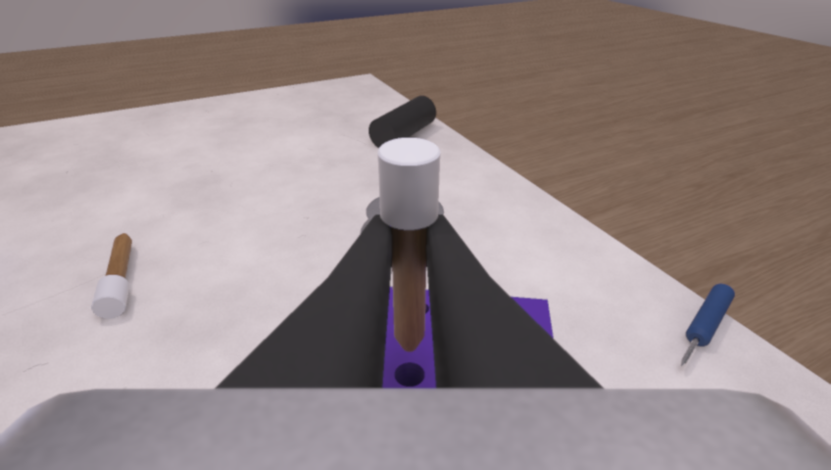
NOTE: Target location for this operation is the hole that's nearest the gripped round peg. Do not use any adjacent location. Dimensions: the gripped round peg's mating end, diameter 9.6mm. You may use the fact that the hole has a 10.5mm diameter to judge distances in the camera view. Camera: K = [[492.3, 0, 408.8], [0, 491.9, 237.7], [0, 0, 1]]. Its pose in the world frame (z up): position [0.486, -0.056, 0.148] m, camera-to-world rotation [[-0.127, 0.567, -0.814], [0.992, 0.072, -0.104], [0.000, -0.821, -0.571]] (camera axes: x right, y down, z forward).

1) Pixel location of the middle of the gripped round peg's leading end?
(409, 346)

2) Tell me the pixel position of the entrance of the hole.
(409, 374)

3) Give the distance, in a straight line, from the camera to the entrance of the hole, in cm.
17.5 cm

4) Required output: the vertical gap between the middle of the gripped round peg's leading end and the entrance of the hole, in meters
0.0168

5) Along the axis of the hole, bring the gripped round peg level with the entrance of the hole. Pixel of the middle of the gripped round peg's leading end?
(409, 381)

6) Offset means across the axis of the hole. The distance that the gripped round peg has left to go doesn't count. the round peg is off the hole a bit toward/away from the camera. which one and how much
toward, 2.9 mm

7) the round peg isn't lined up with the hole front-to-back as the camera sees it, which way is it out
forward, toward the camera

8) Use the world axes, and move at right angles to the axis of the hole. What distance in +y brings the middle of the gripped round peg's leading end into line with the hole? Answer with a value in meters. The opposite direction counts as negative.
-0.0003

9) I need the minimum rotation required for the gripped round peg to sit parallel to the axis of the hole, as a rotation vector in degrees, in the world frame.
[0, 0, 0]

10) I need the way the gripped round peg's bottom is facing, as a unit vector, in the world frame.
[0.00, 0.00, -1.00]
